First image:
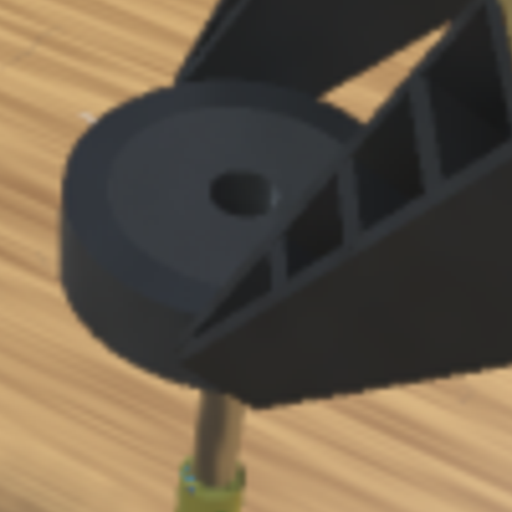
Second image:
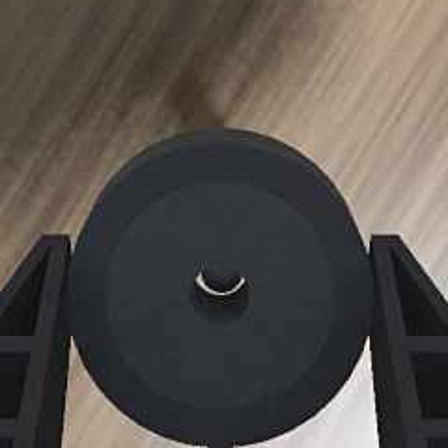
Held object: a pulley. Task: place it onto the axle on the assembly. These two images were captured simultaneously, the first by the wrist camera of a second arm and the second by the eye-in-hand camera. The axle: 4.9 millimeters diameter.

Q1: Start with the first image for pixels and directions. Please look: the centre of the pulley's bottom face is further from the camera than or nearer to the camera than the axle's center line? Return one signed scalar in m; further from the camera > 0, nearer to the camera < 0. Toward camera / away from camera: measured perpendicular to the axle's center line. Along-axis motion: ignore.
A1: -0.0002
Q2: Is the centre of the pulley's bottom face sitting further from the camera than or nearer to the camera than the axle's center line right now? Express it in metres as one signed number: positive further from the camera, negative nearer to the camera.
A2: -0.0002
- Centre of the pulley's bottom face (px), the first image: (232, 271)
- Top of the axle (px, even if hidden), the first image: (238, 273)
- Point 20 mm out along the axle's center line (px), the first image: (259, 108)
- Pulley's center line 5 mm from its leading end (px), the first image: (238, 232)
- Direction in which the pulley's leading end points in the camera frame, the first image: [-0.08, 0.70, 0.71]
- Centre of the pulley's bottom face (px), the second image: (220, 267)
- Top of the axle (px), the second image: (221, 272)
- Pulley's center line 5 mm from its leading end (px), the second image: (220, 281)
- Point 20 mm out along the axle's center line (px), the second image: (222, 334)
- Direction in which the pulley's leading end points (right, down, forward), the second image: [0.00, -0.02, 1.00]
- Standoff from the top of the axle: 0.0003 m
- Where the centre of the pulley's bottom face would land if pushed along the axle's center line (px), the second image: (220, 266)
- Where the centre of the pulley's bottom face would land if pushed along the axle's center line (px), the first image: (232, 274)
